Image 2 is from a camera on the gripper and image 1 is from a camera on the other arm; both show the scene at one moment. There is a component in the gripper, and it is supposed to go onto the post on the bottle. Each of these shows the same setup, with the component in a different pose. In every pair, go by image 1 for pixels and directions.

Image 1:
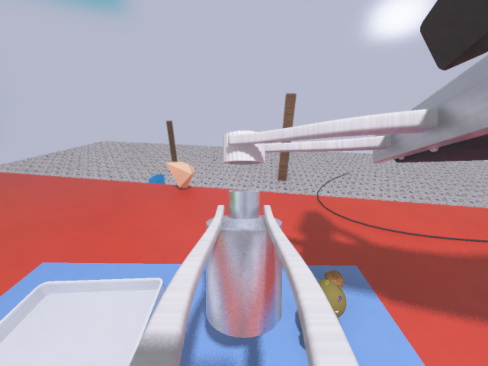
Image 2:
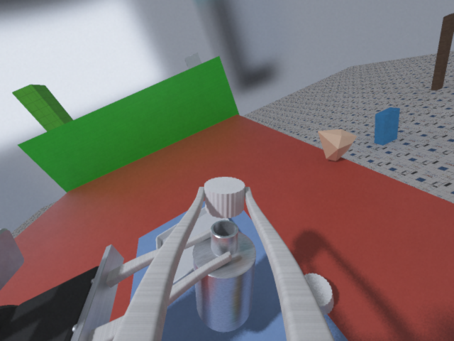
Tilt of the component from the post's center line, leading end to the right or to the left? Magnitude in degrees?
0.0°

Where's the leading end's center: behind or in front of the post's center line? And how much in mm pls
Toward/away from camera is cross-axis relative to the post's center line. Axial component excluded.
0.0 mm

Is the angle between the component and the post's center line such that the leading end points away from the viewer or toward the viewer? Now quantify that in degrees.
0.0°

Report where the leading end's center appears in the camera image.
(243, 162)

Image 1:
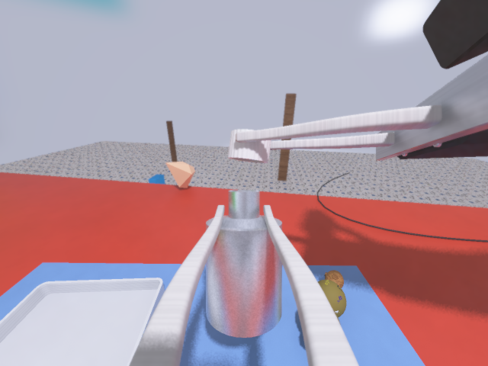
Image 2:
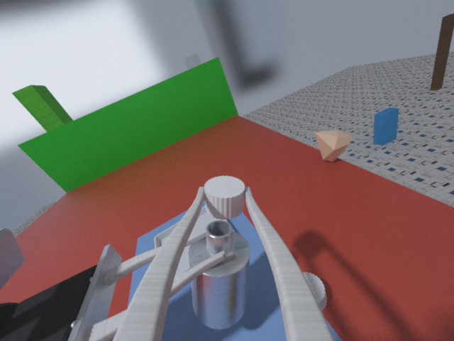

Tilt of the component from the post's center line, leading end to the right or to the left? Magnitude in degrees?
7.2° left

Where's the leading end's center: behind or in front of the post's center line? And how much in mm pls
3.8 mm behind

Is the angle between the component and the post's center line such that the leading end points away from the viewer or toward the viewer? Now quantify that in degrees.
2.4° away

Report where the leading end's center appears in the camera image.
(248, 160)

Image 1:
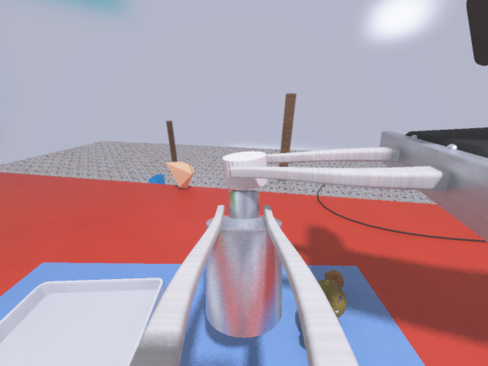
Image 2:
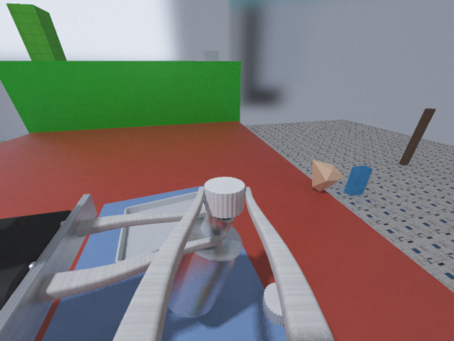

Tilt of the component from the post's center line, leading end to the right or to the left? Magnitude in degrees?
5.1° right

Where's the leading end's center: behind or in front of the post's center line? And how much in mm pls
0.6 mm in front

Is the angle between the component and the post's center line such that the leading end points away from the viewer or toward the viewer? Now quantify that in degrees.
19.9° away

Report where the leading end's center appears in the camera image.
(246, 181)

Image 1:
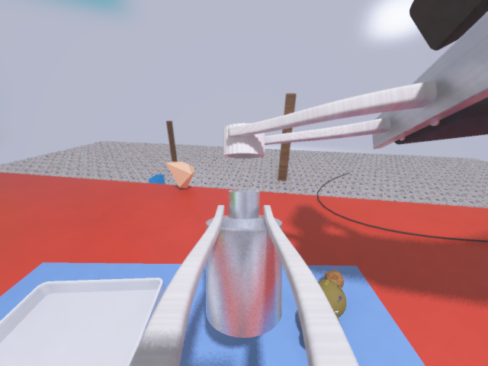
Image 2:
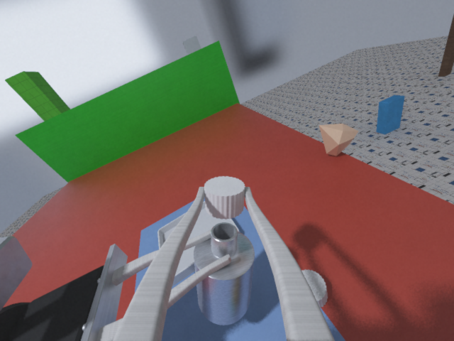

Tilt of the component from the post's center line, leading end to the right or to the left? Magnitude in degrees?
0.2° left

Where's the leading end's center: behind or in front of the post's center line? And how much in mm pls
0.3 mm behind

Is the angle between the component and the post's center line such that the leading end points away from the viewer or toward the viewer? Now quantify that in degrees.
0.0°

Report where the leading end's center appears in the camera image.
(243, 156)
